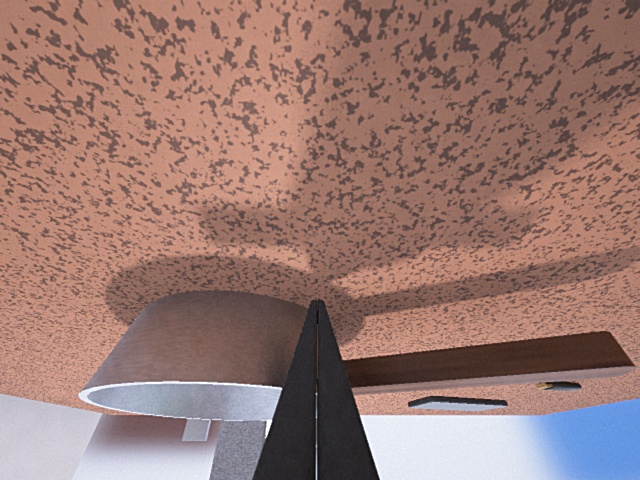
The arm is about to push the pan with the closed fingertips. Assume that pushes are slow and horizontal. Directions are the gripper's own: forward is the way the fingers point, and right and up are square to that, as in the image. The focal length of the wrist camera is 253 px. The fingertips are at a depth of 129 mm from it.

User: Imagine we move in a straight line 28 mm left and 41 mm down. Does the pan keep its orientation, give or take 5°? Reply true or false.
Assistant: true
